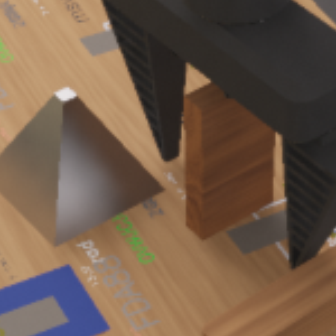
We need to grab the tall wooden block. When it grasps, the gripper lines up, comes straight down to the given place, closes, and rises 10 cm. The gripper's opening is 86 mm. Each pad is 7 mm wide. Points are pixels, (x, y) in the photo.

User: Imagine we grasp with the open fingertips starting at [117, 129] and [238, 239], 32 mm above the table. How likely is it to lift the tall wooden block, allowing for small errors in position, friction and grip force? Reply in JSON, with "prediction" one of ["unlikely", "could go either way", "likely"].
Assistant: {"prediction": "could go either way"}
